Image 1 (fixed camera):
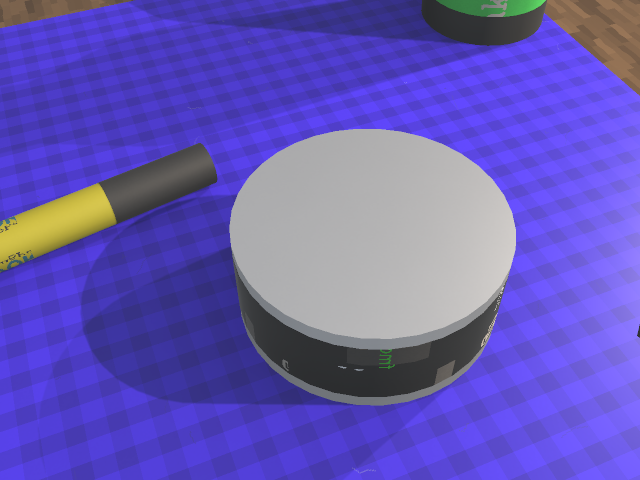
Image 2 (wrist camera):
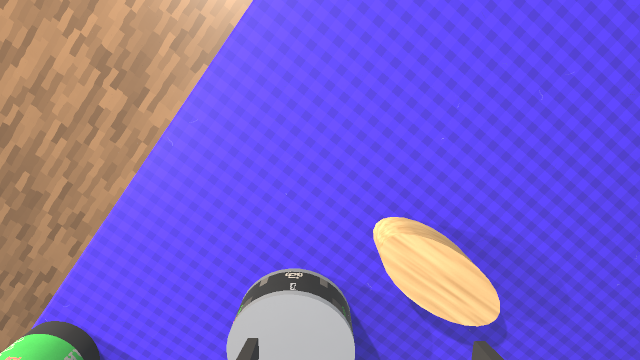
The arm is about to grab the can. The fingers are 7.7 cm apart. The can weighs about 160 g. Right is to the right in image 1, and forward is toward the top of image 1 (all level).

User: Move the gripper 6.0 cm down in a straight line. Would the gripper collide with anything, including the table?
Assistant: No
